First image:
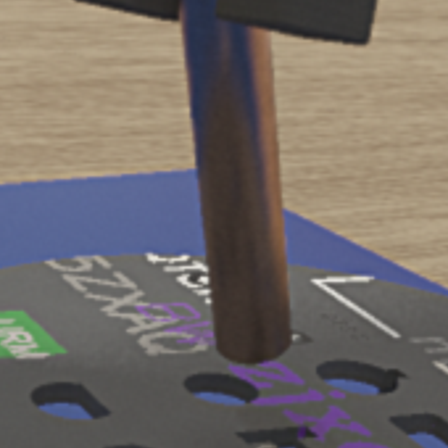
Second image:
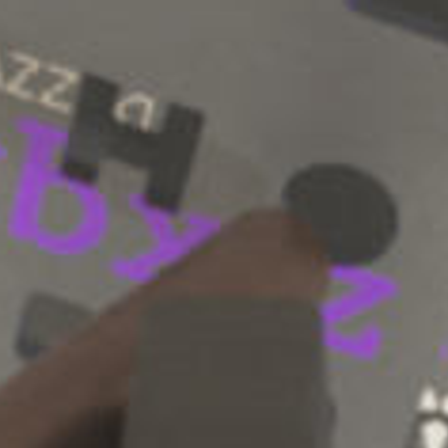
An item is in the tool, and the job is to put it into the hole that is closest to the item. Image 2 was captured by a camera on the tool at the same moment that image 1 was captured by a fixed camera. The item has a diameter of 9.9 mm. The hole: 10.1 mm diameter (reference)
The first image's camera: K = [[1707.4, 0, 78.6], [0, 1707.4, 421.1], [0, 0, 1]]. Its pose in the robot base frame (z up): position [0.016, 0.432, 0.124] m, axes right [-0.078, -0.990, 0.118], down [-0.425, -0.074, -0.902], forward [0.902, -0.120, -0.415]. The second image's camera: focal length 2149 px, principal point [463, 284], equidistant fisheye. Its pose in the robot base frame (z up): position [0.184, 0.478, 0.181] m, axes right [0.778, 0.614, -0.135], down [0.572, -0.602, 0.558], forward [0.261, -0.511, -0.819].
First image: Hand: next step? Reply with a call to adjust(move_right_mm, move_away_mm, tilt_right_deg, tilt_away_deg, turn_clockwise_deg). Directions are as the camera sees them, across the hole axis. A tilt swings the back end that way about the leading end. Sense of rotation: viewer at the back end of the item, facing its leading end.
adjust(-3.0, 2.4, 12, 18, 0)
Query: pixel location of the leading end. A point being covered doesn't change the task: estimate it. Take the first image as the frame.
[253, 339]
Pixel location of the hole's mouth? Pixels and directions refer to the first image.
[221, 388]
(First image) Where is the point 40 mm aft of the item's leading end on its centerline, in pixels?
[228, 61]
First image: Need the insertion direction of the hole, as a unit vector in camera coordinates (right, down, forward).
[-0.12, 0.90, 0.42]
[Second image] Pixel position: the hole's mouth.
[337, 216]
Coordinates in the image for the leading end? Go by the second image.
[269, 269]
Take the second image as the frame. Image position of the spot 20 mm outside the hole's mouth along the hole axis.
[288, 361]
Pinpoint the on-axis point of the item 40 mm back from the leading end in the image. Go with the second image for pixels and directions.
[109, 405]
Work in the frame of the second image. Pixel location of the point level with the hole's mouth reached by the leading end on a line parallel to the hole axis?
[291, 212]
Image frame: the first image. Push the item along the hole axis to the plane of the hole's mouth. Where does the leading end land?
[243, 399]
